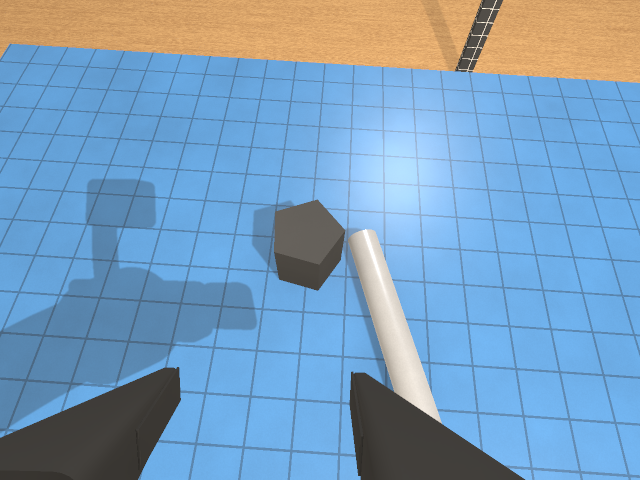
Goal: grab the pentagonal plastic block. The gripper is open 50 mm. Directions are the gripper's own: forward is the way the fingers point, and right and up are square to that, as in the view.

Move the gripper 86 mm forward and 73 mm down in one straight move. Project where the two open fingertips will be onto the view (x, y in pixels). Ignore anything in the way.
[239, 414] and [332, 416]

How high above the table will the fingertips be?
19 mm

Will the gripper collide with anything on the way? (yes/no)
no

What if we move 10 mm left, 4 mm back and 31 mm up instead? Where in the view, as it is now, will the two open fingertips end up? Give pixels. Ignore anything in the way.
[134, 285] and [321, 291]

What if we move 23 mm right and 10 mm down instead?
[258, 415] and [425, 420]
